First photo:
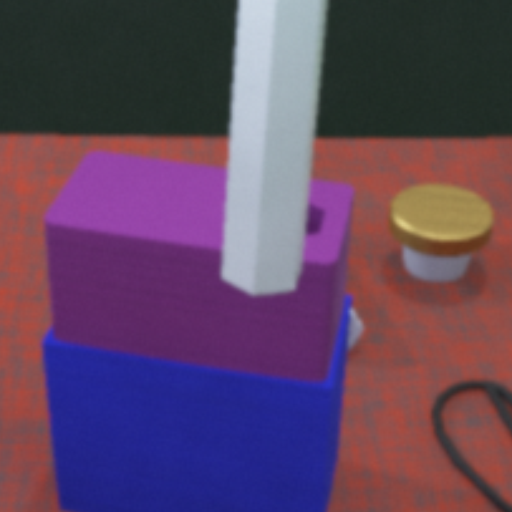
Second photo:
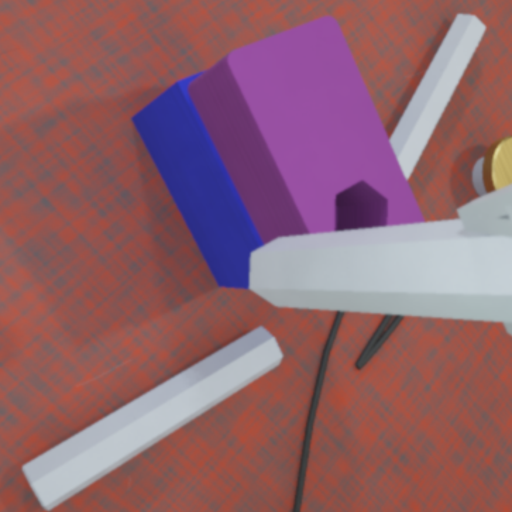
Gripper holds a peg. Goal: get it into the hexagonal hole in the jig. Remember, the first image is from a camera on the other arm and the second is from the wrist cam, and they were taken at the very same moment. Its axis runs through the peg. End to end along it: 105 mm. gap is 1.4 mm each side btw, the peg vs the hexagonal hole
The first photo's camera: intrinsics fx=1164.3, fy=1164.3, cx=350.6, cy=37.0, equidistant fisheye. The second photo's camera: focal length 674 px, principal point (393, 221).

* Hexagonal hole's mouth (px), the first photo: (285, 217)
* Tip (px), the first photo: (261, 276)
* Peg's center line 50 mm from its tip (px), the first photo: (277, 81)
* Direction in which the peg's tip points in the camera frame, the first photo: [-0.10, 0.94, 0.33]
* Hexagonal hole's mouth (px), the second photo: (361, 214)
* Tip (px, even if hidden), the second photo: (276, 271)
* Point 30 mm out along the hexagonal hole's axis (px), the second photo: (415, 208)
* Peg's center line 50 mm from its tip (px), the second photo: (377, 270)
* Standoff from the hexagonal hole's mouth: 5.9 mm
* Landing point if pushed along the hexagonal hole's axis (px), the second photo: (268, 271)
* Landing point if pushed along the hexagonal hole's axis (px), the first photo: (261, 296)

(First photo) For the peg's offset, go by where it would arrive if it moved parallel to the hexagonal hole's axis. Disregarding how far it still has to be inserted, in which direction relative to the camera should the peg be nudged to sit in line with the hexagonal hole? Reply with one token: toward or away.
away

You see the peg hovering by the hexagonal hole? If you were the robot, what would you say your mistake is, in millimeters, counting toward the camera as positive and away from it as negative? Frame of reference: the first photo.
+37.0 mm

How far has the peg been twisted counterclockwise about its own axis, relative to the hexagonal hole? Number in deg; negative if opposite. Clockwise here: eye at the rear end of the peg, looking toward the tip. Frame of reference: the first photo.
-1

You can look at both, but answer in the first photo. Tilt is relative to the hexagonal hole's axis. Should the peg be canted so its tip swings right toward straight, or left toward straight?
Right

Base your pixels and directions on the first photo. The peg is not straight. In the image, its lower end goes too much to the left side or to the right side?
left

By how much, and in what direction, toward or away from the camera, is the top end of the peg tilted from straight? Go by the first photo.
4° away from the camera

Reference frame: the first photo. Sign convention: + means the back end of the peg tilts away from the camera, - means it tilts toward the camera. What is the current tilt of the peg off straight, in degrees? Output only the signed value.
+4
